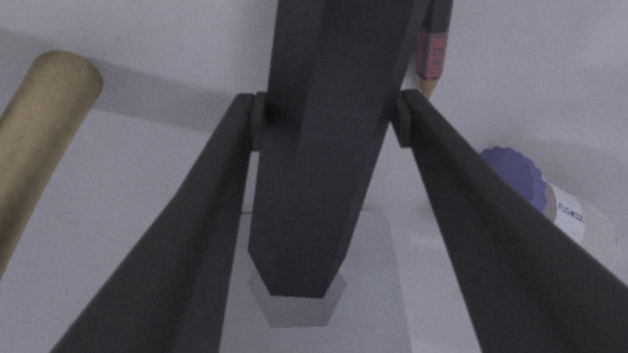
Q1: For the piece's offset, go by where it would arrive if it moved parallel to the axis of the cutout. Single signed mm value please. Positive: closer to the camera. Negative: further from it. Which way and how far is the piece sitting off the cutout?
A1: -3.2
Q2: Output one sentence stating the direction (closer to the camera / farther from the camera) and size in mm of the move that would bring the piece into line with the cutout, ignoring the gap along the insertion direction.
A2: Move it 3.2 mm closer to the camera.
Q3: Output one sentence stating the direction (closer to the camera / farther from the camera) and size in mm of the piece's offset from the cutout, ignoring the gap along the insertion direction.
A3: The piece is 3.2 mm farther from the camera.
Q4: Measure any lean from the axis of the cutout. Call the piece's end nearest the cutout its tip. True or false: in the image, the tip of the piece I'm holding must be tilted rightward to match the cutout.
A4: True
